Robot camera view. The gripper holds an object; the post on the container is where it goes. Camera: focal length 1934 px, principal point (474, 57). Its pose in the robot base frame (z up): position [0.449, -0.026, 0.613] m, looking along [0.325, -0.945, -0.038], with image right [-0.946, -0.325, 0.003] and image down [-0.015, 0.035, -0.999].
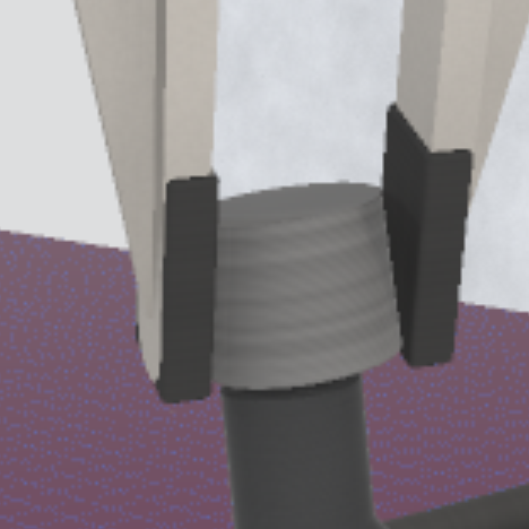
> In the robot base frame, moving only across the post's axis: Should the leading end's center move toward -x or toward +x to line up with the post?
+x
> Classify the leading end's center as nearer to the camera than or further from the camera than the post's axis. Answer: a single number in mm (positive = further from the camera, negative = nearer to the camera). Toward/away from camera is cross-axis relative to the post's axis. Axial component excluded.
-0.4
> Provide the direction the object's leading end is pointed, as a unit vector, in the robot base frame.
[-0.09, -0.12, -0.99]
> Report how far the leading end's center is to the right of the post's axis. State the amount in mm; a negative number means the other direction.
1.8
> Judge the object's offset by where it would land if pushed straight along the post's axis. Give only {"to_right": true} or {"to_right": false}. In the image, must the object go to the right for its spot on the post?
{"to_right": false}
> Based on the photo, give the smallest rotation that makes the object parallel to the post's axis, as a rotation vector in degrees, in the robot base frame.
[3, -1, 0]
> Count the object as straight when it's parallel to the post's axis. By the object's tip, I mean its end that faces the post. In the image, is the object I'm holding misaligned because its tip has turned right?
Yes
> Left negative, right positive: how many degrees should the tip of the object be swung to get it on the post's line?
-2°
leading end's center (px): (305, 359)
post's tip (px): (291, 378)
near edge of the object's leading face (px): (308, 386)
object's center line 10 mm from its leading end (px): (293, 274)
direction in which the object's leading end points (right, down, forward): [0.12, 0.99, 0.12]
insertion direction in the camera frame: [0.09, 0.99, 0.08]
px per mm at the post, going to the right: 8.8
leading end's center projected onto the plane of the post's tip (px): (306, 377)
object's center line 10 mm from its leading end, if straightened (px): (296, 273)
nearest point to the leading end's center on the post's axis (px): (289, 360)
